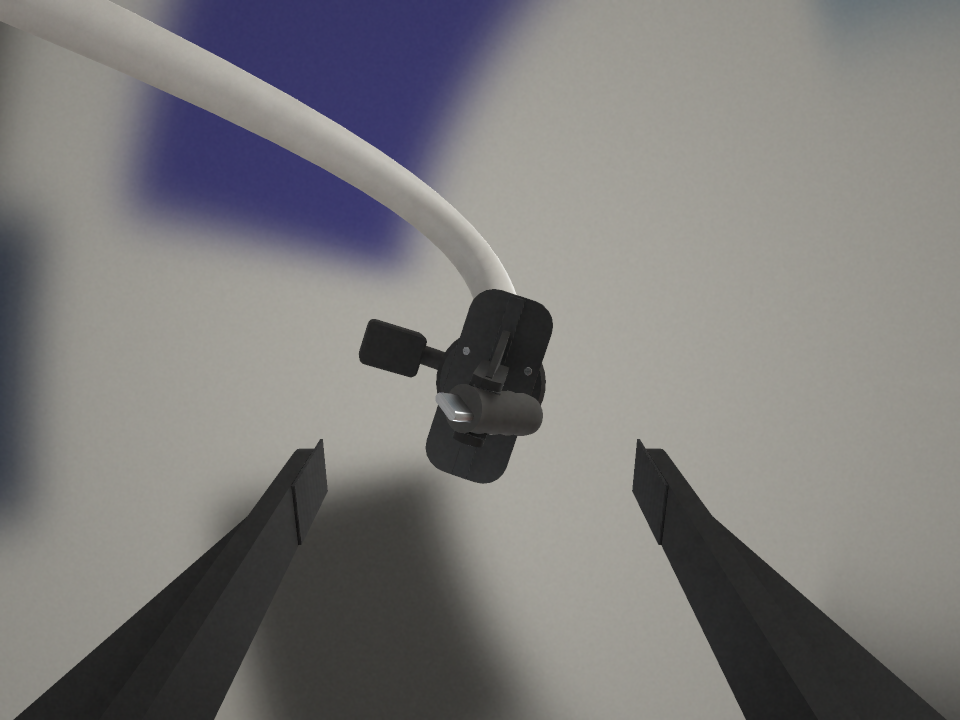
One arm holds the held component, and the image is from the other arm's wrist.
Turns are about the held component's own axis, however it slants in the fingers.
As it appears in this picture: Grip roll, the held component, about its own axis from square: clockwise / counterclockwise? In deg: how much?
clockwise, 23 deg
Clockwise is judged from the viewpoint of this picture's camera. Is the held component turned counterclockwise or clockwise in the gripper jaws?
clockwise
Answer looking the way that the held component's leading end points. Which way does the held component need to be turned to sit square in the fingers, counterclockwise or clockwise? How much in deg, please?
clockwise, 23 deg
